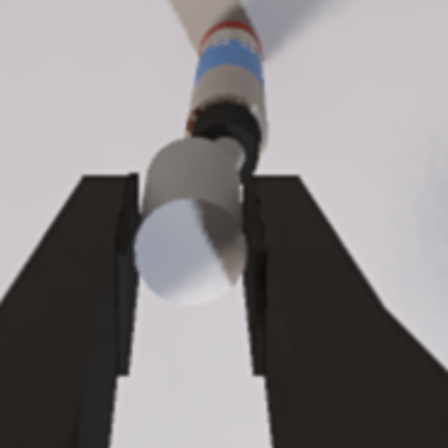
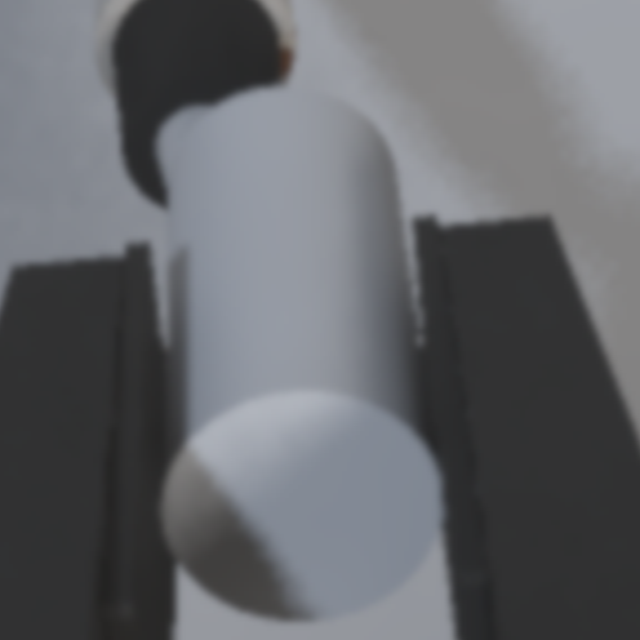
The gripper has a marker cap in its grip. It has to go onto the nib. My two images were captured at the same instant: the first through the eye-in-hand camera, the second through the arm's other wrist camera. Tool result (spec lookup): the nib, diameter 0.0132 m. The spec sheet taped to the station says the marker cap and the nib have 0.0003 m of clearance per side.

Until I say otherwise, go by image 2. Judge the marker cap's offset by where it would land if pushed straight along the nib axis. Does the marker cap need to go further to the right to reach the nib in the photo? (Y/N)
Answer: N

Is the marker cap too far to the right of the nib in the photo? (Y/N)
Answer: Y

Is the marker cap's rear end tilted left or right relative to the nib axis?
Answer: Left

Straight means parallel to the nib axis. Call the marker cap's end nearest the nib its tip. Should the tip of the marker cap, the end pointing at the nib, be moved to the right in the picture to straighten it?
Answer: No

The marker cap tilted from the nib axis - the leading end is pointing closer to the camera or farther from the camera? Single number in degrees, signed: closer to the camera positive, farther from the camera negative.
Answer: -0.2
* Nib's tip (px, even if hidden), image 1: [224, 170]
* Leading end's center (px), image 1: [192, 182]
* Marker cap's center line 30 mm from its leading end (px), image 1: [190, 241]
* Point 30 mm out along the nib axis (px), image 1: [222, 226]
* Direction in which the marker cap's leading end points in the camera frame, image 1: [0.01, -0.21, 0.98]
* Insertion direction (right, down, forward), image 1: [0.04, -0.21, 0.98]
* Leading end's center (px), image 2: [283, 186]
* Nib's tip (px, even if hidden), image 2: [207, 218]
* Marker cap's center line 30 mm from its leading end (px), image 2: [299, 454]
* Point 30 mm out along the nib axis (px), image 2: [225, 490]
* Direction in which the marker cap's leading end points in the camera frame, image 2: [-0.04, -0.37, 0.93]
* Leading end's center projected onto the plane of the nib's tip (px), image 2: [282, 184]
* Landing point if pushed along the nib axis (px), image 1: [192, 182]
